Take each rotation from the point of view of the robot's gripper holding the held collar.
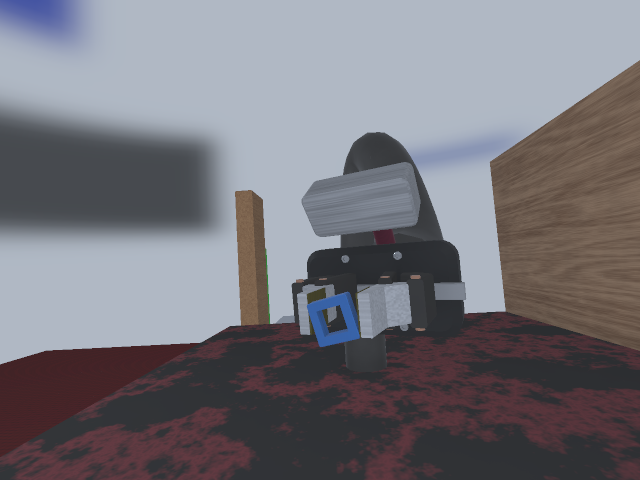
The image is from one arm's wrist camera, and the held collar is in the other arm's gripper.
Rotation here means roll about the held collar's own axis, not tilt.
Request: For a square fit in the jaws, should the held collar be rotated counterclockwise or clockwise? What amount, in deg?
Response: counterclockwise, 14°

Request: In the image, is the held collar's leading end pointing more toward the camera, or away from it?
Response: toward
